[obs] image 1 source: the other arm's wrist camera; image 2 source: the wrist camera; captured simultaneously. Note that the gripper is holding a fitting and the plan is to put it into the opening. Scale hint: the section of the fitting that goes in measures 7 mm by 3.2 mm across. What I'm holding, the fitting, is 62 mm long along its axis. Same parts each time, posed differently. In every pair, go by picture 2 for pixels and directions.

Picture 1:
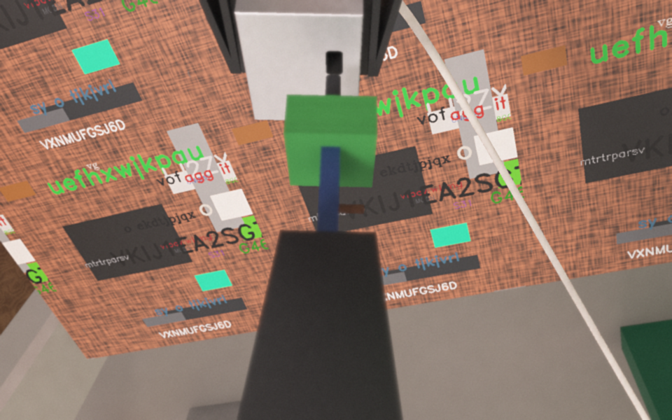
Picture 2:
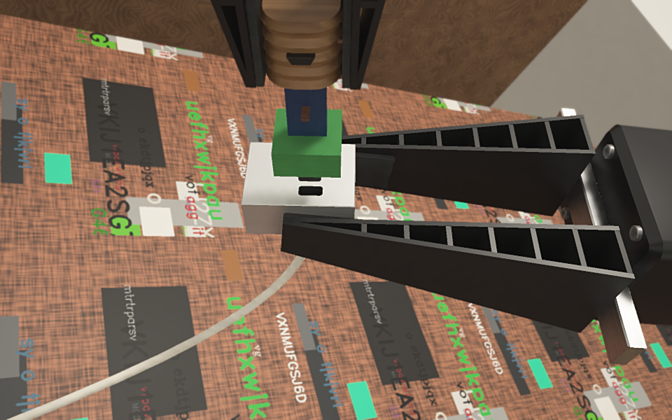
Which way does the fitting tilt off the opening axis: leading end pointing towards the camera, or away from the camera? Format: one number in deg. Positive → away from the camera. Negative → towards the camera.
0
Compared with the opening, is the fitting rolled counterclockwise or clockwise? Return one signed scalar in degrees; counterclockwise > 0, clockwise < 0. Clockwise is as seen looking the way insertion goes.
0
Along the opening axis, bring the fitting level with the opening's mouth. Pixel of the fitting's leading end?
[310, 190]

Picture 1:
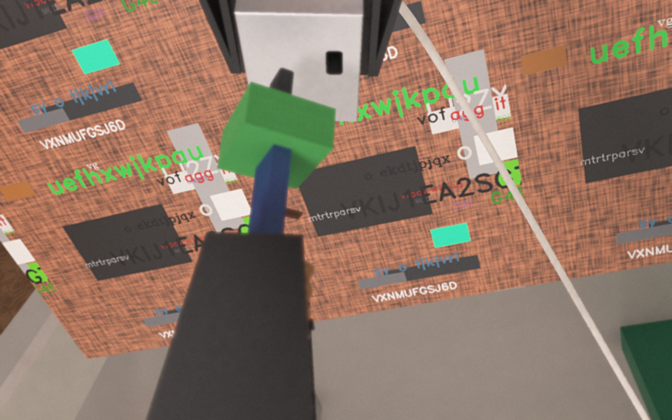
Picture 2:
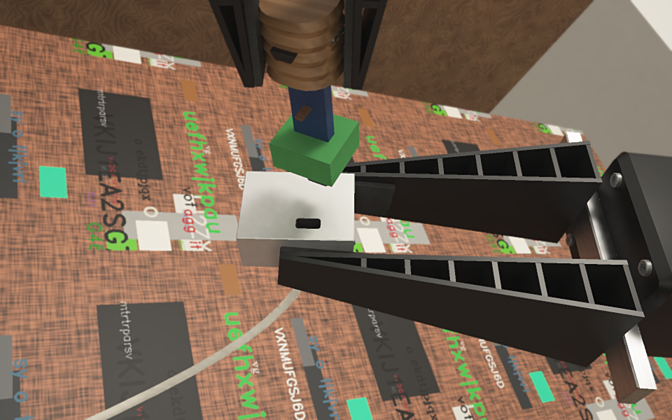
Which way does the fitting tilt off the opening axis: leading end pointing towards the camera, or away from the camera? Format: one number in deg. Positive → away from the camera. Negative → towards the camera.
-1
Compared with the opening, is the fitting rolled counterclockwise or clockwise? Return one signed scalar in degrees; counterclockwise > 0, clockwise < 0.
-26
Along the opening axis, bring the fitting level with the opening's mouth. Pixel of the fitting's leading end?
[319, 195]

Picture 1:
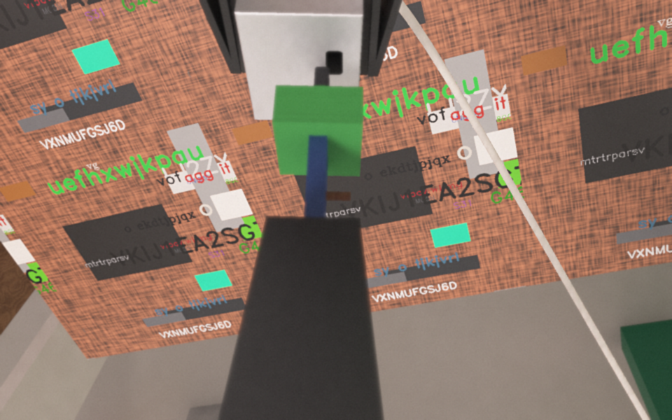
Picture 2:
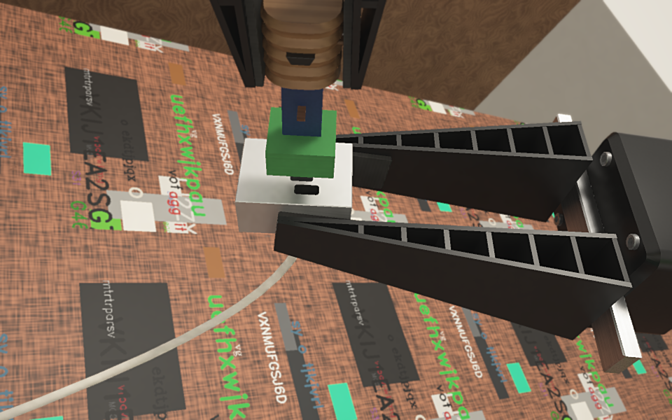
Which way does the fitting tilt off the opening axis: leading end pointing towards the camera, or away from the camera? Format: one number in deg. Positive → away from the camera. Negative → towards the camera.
0
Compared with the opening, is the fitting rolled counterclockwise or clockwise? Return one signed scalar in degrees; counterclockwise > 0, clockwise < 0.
0
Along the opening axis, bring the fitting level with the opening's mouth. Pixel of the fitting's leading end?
[301, 182]

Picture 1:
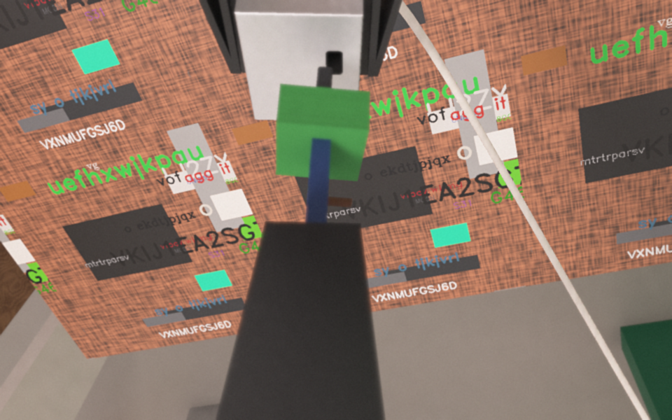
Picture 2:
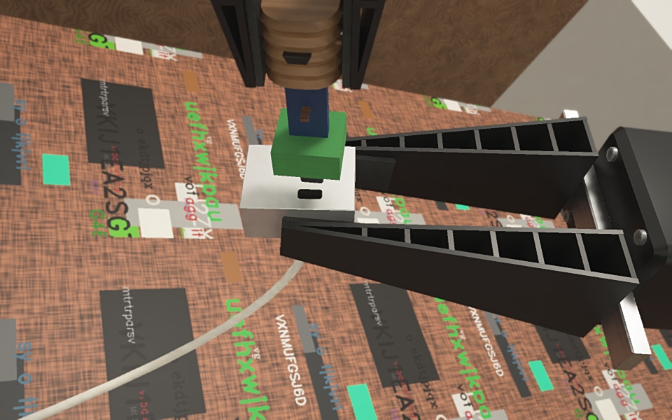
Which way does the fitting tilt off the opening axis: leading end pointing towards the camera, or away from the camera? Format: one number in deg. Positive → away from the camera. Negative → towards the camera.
-1
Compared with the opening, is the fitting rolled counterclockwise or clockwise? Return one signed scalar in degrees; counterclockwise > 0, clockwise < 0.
-5
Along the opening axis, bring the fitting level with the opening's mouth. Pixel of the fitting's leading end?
[312, 188]
